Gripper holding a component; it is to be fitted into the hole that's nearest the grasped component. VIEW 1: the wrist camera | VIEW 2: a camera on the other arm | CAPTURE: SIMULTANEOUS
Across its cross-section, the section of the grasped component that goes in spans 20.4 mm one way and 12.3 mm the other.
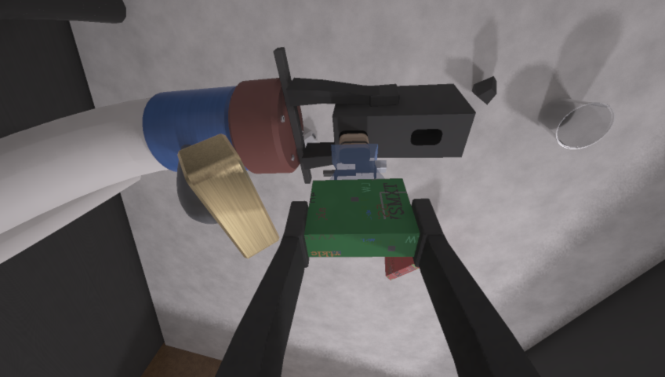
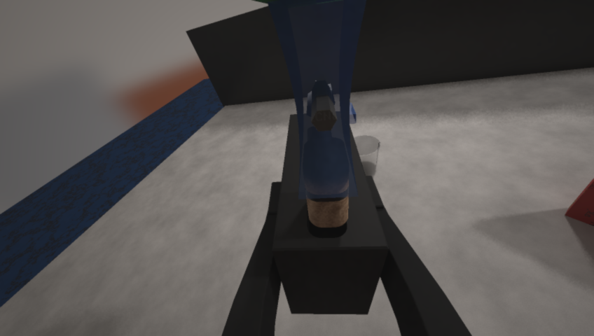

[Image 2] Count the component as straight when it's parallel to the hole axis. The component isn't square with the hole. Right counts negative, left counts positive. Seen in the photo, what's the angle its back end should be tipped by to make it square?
-2.1°
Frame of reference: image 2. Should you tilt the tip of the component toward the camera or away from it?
away
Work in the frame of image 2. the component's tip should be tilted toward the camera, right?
no
